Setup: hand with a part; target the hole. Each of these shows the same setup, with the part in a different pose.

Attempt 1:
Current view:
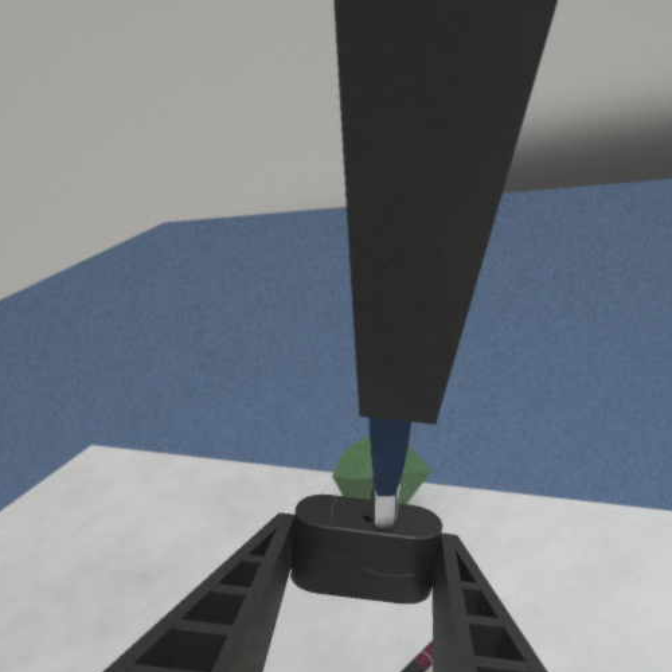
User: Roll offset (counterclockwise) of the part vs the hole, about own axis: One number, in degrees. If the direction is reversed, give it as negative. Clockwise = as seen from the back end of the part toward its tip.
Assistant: 8
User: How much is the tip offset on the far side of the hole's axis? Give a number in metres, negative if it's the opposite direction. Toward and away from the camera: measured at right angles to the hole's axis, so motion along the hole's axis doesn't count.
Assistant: -0.0028
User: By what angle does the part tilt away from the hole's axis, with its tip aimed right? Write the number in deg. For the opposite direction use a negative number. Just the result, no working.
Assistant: 4
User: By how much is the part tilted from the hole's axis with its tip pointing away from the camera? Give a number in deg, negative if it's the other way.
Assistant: 15
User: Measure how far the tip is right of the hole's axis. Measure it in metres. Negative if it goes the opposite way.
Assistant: 0.0015
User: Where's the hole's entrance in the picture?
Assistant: [377, 520]

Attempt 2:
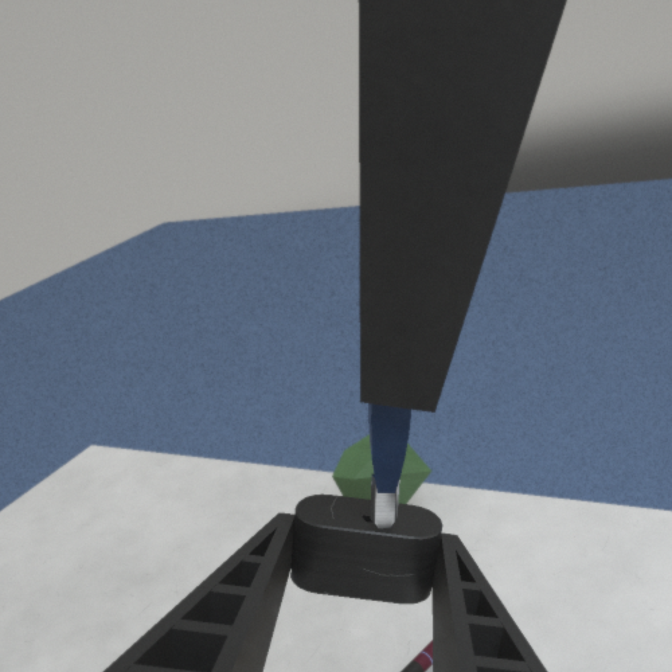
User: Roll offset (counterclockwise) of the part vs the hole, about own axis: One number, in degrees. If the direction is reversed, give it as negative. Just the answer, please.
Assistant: 10
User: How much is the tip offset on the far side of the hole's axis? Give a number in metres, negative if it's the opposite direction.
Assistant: -0.0029
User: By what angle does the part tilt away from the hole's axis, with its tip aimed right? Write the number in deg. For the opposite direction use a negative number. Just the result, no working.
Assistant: 4
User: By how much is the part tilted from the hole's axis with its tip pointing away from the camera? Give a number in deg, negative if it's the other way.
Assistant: 9
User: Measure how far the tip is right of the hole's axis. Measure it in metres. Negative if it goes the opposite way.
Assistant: 0.0015
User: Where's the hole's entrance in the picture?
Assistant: [377, 520]

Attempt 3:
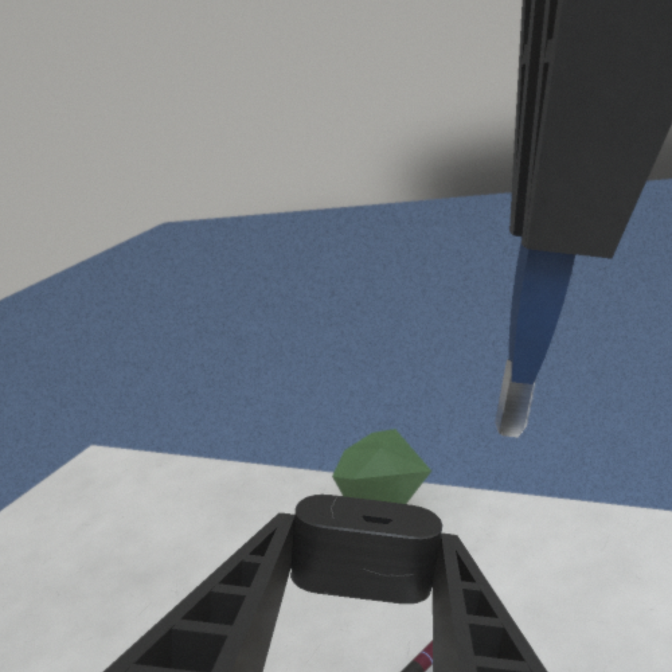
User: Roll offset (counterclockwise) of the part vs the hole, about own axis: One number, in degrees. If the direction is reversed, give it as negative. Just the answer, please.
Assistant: 5
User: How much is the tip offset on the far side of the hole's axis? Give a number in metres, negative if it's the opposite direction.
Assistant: -0.0143
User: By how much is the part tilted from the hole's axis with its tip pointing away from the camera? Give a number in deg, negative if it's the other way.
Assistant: -3
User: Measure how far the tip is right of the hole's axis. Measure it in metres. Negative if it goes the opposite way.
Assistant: 0.0210
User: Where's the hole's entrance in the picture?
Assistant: [377, 520]
